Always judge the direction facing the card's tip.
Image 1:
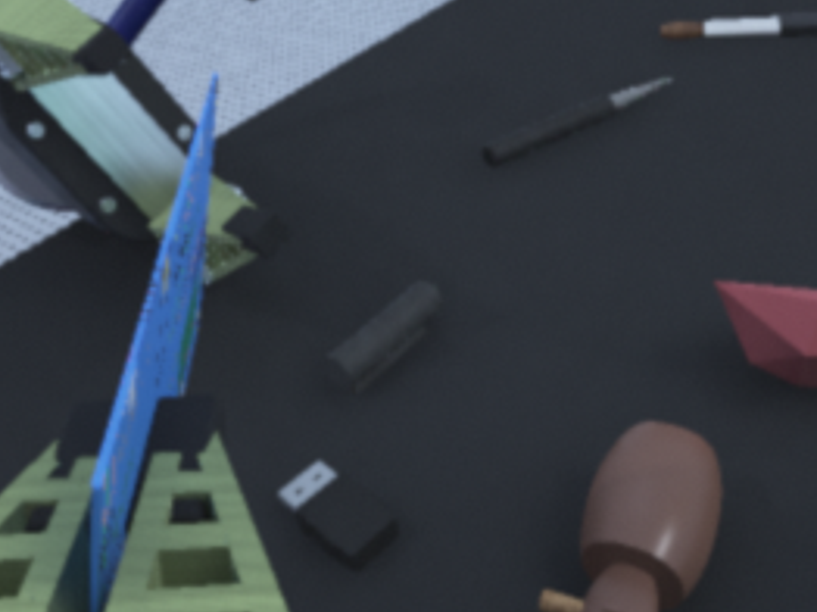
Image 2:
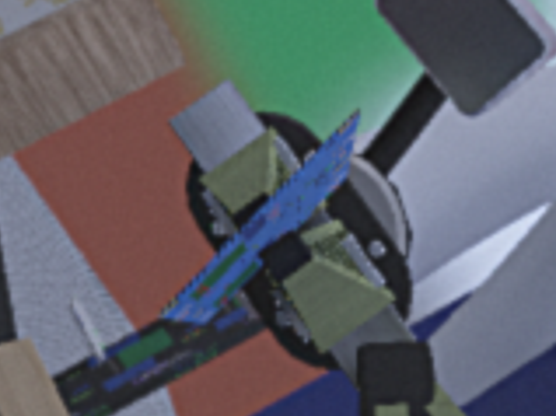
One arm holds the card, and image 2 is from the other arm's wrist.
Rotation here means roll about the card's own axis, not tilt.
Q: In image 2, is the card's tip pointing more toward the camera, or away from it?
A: toward

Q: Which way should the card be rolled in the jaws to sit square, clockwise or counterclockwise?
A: clockwise

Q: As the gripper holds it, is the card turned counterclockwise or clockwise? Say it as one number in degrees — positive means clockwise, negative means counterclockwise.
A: -11
